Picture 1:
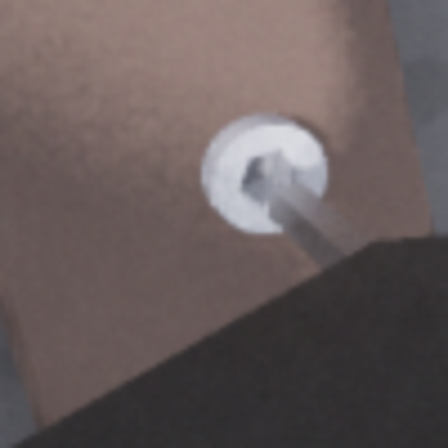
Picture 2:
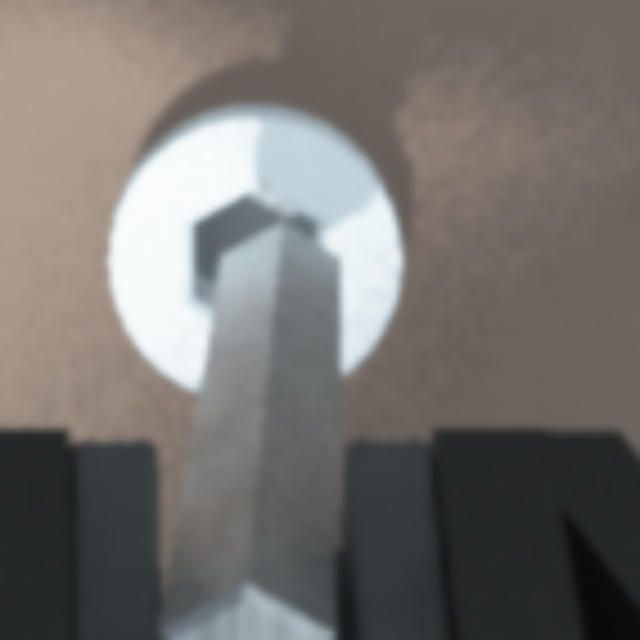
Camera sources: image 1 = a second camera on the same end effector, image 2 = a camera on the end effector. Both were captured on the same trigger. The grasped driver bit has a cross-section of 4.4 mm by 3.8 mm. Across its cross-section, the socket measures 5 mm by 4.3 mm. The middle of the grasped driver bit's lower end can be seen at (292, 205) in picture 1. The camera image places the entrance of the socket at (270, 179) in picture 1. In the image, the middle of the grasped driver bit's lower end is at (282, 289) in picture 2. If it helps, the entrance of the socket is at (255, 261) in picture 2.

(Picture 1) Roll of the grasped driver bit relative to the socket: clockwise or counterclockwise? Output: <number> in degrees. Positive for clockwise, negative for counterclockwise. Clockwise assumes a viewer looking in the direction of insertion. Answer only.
0.0

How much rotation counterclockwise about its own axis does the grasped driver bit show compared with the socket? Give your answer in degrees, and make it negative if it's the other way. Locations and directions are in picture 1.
0.0

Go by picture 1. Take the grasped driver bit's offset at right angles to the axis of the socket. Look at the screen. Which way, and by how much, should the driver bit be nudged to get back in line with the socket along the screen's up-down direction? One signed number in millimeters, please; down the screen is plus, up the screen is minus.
-0.8 mm

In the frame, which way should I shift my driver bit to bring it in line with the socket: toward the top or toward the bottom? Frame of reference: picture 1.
top

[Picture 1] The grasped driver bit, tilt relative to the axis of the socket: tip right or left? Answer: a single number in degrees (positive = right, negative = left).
1.1

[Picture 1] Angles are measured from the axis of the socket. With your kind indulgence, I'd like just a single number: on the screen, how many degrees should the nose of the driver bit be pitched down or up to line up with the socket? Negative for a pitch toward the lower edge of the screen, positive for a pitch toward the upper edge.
+2.2°

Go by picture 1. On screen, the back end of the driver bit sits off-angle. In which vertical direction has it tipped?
Up
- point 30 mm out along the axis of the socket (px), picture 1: (418, 316)
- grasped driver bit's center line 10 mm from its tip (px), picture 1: (335, 245)
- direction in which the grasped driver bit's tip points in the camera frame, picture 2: [0.07, -0.11, 0.99]
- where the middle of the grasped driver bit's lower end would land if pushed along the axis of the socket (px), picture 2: (279, 262)
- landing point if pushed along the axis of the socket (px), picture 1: (272, 187)

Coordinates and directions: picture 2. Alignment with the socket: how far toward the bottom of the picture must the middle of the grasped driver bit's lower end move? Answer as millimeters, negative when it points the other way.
0.0
